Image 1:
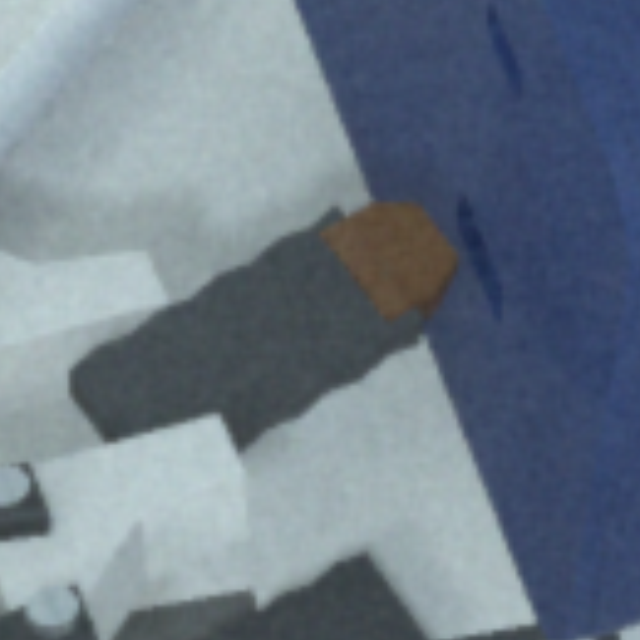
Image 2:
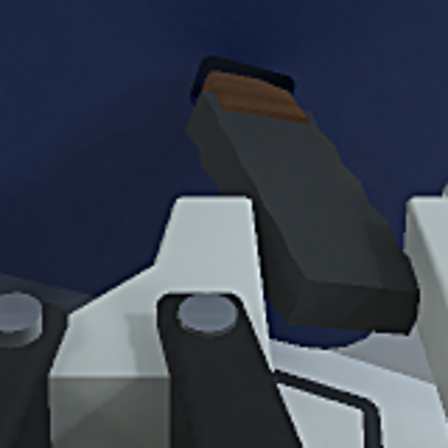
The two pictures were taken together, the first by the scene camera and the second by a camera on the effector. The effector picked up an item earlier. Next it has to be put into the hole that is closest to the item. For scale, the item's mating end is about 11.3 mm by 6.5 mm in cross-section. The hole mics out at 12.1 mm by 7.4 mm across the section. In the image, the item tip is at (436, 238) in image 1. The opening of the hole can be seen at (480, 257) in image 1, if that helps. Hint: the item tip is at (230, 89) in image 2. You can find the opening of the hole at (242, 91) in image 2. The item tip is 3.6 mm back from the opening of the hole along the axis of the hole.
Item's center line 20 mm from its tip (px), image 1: (260, 345)
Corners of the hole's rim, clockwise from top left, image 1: (460, 184), (504, 292), (499, 331), (456, 223)
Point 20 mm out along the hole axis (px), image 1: (277, 314)
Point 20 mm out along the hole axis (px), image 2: (253, 183)
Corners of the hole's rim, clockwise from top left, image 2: (203, 53), (298, 78), (279, 129), (186, 105)
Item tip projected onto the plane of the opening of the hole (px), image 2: (228, 75)
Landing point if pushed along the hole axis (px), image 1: (473, 228)

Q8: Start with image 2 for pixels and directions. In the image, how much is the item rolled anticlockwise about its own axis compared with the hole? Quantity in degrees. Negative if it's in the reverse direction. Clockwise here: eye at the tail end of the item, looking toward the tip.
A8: -4

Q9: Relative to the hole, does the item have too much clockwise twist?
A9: Yes.

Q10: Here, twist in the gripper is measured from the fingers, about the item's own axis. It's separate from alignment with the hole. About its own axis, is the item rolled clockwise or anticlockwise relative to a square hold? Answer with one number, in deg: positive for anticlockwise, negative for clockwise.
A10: -21

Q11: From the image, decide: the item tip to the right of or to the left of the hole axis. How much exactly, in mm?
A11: 1.4 mm left

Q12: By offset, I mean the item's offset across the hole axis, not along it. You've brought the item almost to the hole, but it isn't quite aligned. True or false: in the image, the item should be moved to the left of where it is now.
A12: False

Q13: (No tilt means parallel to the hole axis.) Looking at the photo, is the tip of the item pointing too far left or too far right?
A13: It's pointing too far left.

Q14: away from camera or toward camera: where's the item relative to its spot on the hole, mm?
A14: toward camera, 2.5 mm

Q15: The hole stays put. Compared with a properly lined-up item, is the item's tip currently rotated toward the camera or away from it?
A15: The tip is rotated 7° toward the camera.

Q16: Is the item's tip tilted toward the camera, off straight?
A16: Yes.

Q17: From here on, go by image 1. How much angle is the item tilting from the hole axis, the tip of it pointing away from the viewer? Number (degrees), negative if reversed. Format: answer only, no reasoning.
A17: 8

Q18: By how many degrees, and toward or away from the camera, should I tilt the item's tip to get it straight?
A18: 8 degrees, toward the camera.

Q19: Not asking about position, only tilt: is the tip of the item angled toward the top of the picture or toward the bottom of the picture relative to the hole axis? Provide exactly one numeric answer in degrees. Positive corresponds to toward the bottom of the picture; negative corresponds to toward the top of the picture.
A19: -15

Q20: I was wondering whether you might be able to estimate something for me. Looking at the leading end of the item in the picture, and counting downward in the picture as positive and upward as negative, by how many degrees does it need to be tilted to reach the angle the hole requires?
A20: +15°

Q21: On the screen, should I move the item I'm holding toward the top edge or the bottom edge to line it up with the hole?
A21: bottom

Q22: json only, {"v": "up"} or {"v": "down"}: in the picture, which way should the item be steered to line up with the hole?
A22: {"v": "down"}
